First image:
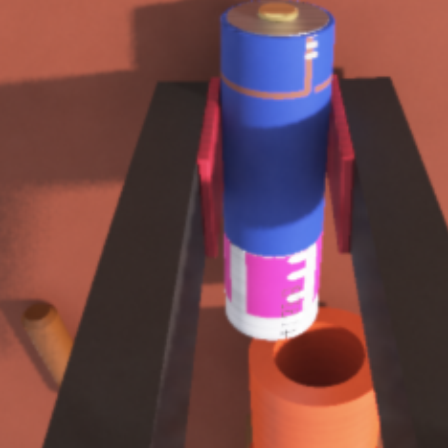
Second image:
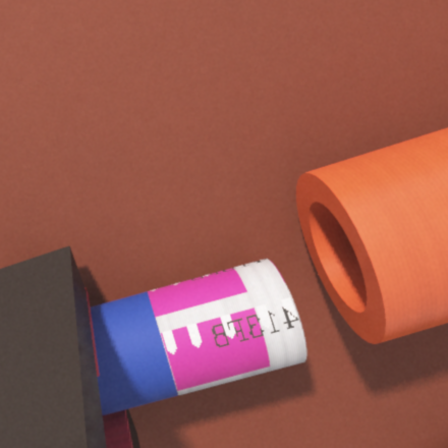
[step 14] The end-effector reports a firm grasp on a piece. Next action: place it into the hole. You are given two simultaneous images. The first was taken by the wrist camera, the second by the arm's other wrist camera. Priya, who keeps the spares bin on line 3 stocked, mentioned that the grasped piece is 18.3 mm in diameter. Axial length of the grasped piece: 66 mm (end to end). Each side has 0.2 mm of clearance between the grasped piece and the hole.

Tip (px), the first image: (271, 309)
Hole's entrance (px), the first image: (319, 353)
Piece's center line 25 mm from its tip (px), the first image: (273, 216)
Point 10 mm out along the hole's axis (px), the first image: (320, 322)
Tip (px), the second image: (285, 308)
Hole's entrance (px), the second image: (335, 255)
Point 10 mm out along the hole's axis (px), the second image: (277, 273)
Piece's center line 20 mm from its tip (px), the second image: (176, 338)
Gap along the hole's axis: 9.0 mm
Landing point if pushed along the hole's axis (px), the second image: (334, 293)
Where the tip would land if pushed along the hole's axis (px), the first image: (271, 337)

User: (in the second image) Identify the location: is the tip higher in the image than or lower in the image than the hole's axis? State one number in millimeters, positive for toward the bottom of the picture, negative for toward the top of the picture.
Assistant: 5.8

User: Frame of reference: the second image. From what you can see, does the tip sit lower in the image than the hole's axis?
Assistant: Yes

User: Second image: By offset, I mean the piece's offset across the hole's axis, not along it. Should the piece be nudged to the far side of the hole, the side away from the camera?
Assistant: No

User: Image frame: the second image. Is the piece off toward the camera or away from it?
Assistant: away

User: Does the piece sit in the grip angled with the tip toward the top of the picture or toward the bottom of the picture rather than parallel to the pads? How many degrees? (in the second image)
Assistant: 2.3 deg down

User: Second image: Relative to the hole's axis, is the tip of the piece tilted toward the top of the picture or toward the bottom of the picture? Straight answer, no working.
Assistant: Down
